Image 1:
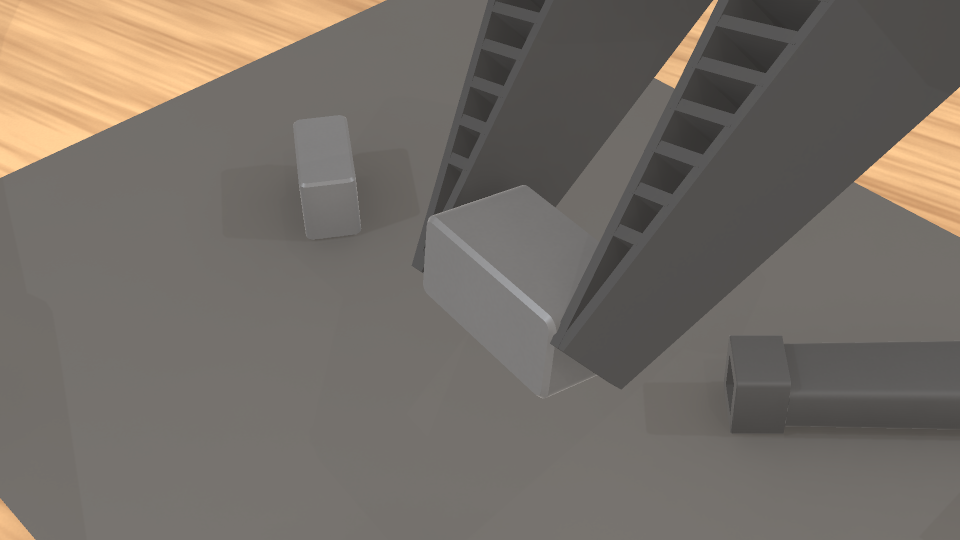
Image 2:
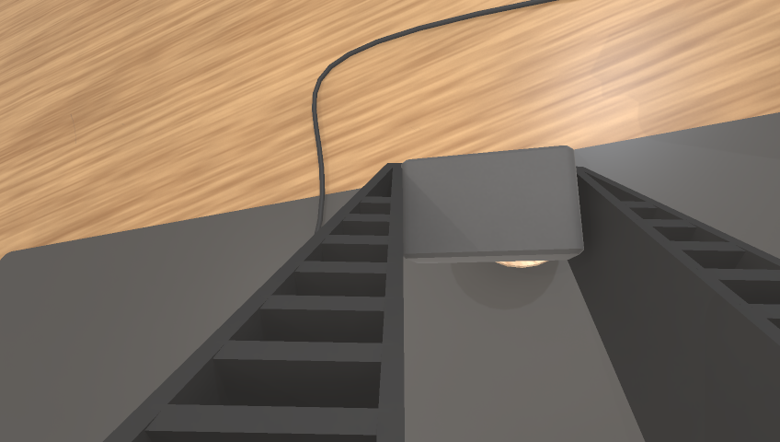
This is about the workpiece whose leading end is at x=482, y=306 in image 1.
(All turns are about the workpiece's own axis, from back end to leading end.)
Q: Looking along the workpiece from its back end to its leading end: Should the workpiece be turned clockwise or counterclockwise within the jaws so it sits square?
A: clockwise

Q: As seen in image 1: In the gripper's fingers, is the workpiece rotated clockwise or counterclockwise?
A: clockwise

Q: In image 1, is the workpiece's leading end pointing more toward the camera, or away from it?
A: toward
